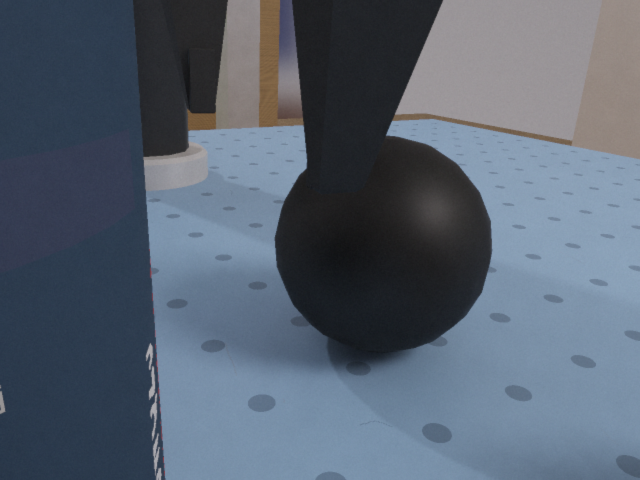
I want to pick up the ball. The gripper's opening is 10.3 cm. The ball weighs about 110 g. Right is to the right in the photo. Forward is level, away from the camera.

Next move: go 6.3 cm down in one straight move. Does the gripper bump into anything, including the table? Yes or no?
No
